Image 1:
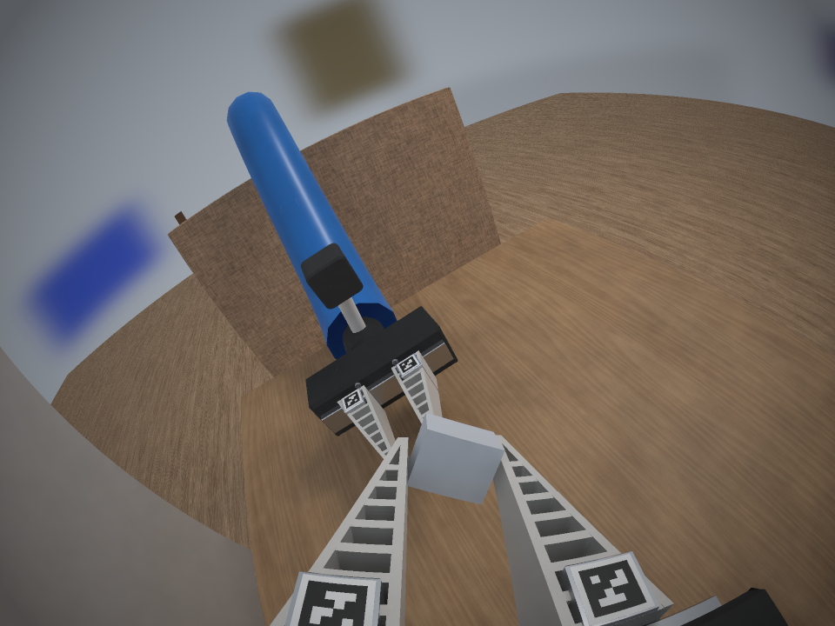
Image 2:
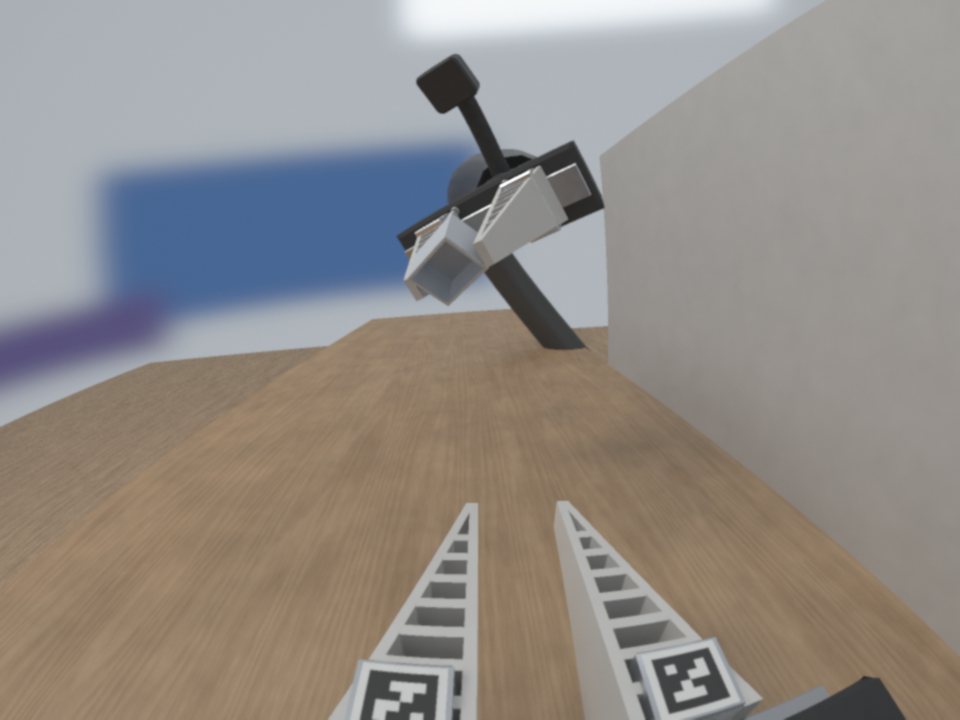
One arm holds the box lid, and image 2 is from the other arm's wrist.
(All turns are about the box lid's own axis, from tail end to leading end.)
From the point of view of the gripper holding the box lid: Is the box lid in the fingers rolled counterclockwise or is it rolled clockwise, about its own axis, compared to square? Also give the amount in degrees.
clockwise, 18°

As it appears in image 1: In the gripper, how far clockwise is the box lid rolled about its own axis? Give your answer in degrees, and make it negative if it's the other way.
18

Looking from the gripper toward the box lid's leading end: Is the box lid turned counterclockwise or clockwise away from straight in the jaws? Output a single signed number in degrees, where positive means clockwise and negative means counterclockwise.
18

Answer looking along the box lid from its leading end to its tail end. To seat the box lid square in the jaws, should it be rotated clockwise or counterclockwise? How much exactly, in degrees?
clockwise, 18°
